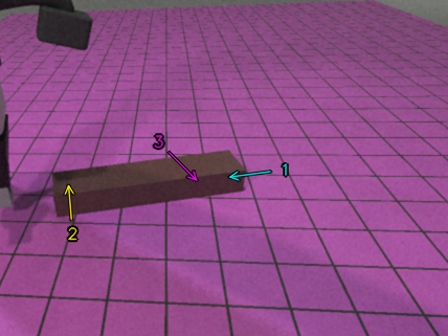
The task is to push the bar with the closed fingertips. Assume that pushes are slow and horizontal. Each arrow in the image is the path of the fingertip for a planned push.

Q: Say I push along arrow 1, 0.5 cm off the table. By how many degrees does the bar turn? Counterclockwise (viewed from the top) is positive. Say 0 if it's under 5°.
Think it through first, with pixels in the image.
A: The push goes from (270, 171) to (230, 177).
In the image, it goes mostly left.
The center of mass is at (147, 181). Projected to the push's height, it's at (147, 188).
The push's line passes through the center of mass.
Pushing left, through the center of mass, slides it with almost no turn.
Answer: 0
